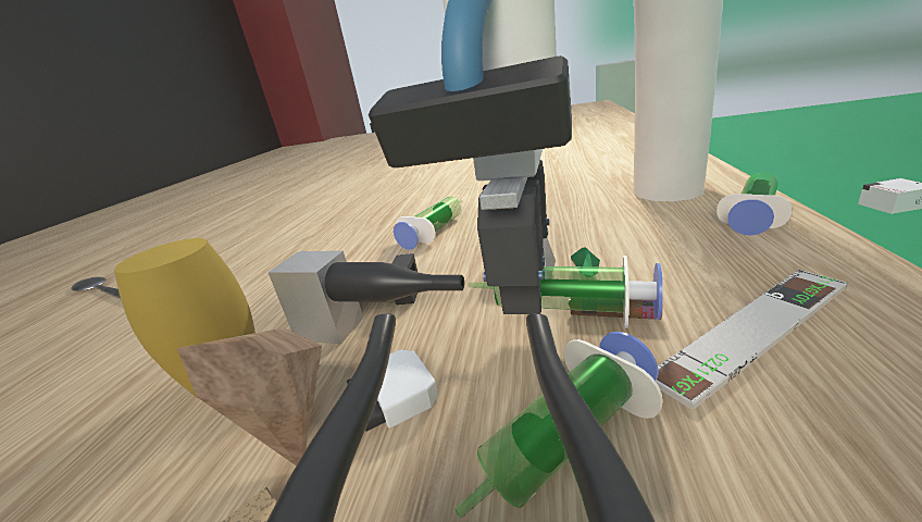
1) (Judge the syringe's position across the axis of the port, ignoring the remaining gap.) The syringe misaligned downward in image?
Yes
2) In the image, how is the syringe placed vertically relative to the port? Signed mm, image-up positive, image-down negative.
-1.0 mm
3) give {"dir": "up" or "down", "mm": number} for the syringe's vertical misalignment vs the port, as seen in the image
{"dir": "down", "mm": 1.0}
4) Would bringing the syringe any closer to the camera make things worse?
No
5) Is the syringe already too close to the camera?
No
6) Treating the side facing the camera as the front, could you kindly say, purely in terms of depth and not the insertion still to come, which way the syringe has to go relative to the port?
Toward the front
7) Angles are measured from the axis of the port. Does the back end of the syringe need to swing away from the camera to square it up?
Yes
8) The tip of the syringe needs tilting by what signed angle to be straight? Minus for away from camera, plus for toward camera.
+2°
